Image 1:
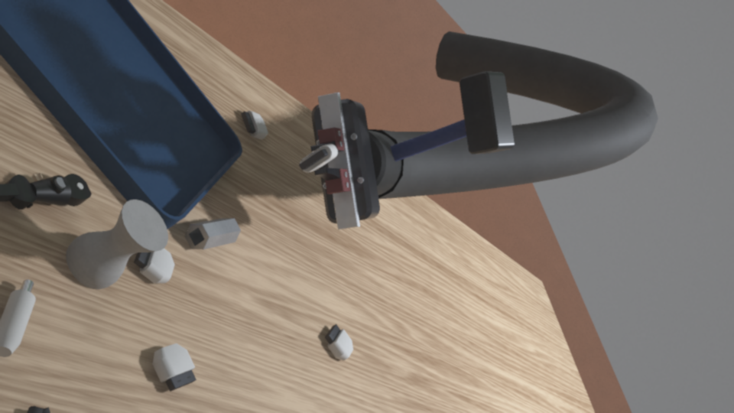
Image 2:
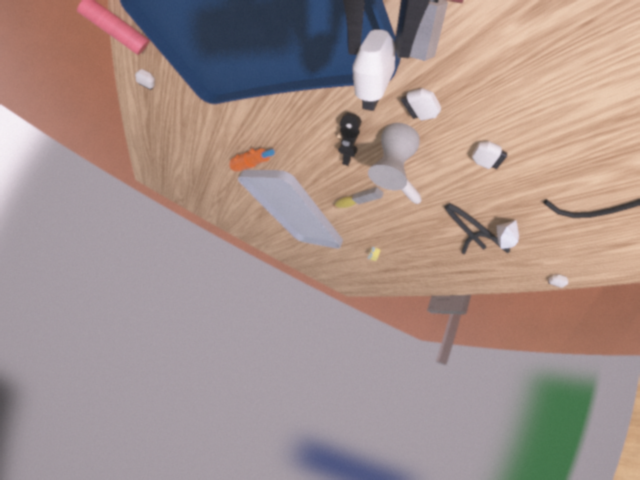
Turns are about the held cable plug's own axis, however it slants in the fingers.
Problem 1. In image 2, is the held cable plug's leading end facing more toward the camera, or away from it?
away
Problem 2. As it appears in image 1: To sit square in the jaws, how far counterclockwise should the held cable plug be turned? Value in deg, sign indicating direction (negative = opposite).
-21.4
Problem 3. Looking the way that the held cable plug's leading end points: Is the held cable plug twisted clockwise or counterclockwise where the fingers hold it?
clockwise
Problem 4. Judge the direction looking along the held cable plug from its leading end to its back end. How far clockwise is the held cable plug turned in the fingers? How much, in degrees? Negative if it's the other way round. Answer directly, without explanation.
-21.4
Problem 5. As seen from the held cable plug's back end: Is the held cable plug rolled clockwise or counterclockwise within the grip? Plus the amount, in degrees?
clockwise, 21.4°
